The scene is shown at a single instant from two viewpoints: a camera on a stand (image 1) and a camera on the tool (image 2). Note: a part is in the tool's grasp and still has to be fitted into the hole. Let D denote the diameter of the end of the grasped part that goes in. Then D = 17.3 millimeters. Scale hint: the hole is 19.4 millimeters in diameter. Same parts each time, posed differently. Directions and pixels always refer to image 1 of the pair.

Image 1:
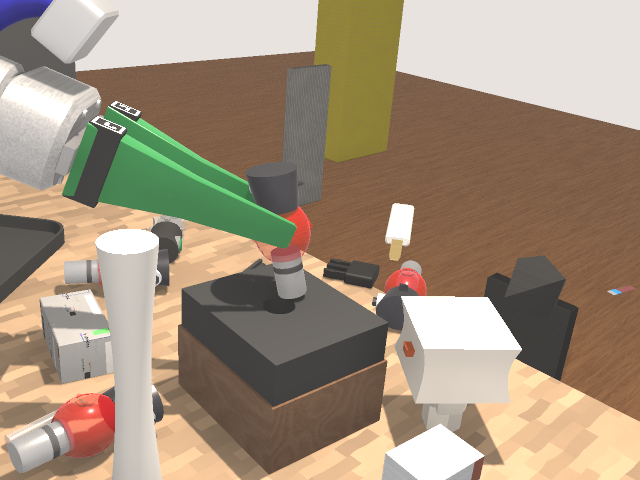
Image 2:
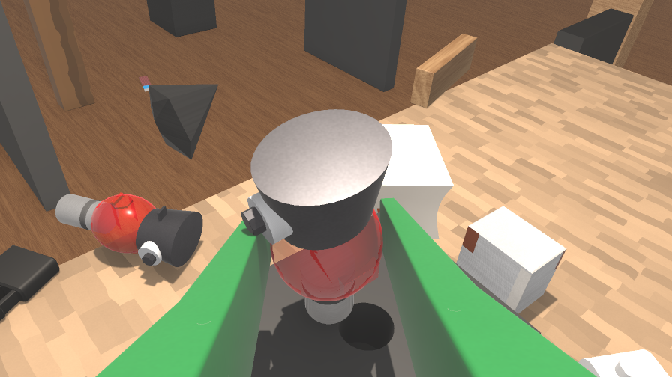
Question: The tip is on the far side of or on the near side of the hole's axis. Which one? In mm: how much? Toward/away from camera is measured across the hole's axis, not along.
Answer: far side, 13.0 mm
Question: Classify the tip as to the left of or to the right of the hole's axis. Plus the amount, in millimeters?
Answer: right, 7.6 mm
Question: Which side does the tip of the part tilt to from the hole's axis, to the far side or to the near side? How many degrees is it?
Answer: near side, 4°
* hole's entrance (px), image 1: (278, 305)

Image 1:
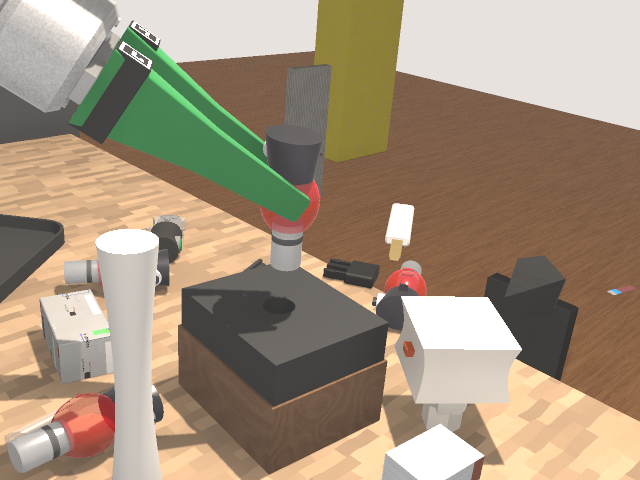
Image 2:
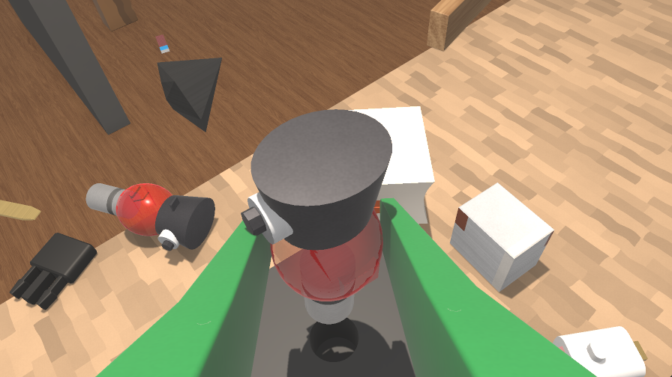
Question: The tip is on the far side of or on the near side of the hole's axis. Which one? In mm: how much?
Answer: far side, 0.3 mm
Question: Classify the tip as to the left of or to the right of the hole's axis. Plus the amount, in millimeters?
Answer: right, 2.3 mm
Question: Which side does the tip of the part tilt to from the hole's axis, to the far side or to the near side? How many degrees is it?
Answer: far side, 2°
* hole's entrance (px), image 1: (278, 305)

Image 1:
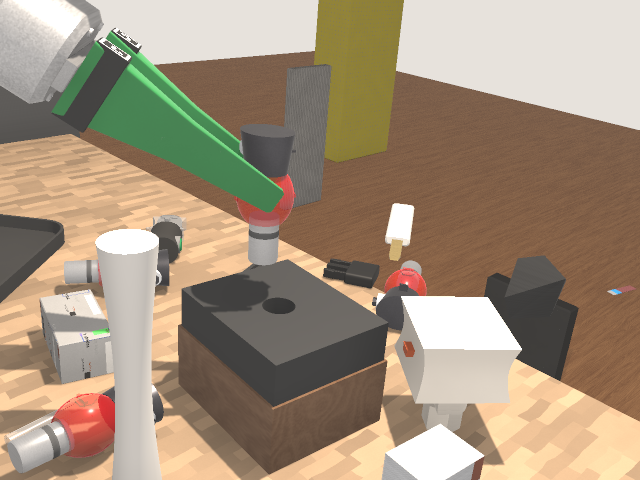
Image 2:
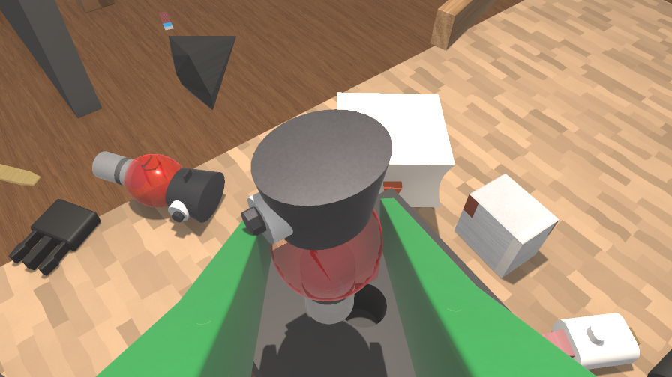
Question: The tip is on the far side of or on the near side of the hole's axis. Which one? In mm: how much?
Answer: far side, 13.6 mm
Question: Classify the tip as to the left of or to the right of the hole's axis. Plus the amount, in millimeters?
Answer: left, 10.7 mm
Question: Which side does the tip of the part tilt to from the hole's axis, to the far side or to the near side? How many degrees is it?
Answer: near side, 3°
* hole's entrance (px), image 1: (278, 305)

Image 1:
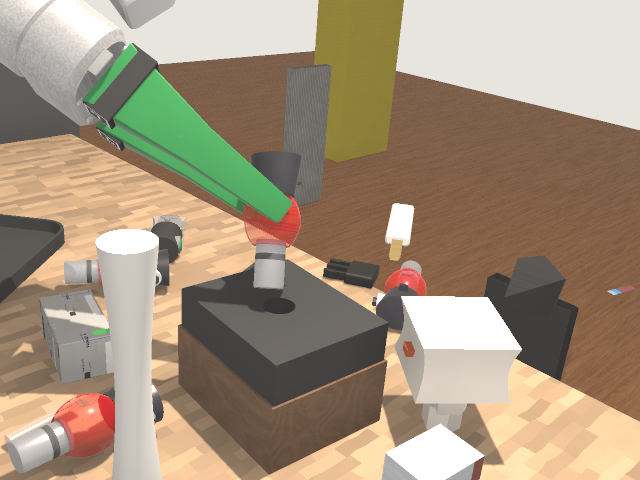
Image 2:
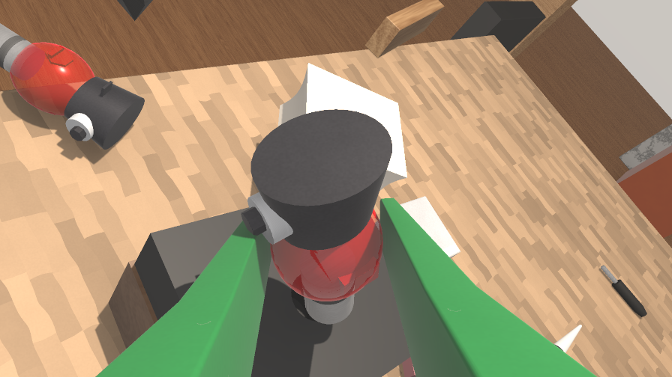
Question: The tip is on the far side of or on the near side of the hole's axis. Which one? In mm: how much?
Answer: near side, 0.5 mm
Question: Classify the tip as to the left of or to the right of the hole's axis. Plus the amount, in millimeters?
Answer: left, 6.5 mm
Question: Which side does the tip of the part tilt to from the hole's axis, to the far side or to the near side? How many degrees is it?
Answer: near side, 31°
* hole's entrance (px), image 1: (278, 305)
